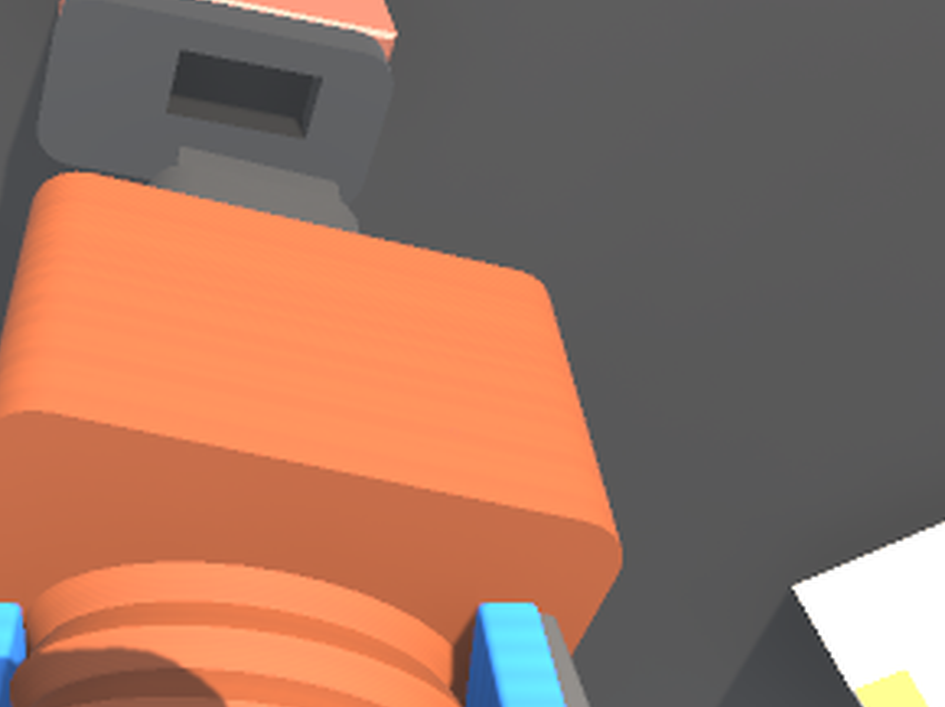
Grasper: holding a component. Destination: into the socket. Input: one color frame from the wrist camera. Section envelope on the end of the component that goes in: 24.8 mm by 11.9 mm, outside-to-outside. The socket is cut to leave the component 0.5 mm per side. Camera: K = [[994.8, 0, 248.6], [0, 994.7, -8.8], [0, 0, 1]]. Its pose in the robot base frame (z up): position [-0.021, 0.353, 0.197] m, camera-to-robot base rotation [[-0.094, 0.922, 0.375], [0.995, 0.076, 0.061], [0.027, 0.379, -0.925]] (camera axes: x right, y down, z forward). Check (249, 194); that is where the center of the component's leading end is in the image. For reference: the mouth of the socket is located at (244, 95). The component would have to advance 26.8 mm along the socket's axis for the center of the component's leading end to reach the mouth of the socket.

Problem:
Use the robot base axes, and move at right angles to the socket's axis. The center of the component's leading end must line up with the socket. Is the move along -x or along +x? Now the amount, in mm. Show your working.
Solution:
Move right ≈ -0.1 mm, along [-0.13, 0.99, 0.00]
Move farther from the camera ≈ -2.8 mm, along [0.99, 0.13, 0.00]
x: -0.1 × -0.13 + -2.8 × 0.99 = -2.8 mm
=> -x, 2.8 mm

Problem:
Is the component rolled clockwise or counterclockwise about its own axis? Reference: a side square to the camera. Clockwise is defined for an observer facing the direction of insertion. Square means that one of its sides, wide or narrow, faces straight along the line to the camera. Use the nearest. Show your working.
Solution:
Across its tip, its midline runs from (174, 177) to (322, 211)
Square to the camera, that would run from (172, 194) to (325, 194)
So it's rolled about 15° clockwise
=> Clockwise

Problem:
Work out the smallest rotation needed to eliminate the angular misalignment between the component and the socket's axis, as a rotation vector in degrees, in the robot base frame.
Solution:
[-2, 0, 0]

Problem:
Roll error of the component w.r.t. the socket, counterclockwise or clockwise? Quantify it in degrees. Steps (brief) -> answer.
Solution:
Across its tip, its midline runs from (174, 177) to (322, 211)
Matched to the socket, that would run from (174, 179) to (323, 209)
So it's rolled about 2° clockwise
=> Clockwise, 2 degrees

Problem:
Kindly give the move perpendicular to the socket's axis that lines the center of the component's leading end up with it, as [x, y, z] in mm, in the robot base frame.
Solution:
[-2.8, -0.4, 0.0]

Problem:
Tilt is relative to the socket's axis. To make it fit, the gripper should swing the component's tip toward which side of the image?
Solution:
Left

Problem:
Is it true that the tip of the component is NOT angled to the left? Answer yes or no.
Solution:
yes

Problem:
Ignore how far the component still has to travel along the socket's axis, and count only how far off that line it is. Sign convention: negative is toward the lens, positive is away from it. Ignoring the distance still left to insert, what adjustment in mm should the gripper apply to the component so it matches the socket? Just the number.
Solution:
-2.8

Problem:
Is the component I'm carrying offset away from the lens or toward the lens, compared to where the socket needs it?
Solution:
It's offset away from the lens.

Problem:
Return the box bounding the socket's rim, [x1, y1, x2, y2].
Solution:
[165, 49, 323, 139]

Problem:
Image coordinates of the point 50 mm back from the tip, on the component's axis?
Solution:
(249, 456)

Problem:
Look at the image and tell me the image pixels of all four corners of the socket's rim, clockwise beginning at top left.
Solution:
(180, 49), (323, 77), (305, 139), (165, 113)

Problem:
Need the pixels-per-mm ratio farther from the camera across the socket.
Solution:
5.0

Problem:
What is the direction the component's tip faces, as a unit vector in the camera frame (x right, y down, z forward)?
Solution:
[0.00, -0.37, 0.93]

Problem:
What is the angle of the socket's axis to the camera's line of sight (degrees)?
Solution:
28 degrees

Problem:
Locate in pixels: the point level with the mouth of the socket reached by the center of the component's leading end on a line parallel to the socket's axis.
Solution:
(245, 109)

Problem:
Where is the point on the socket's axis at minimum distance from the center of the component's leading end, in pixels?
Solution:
(247, 178)

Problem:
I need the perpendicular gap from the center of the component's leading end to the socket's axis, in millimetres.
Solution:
2.8 mm
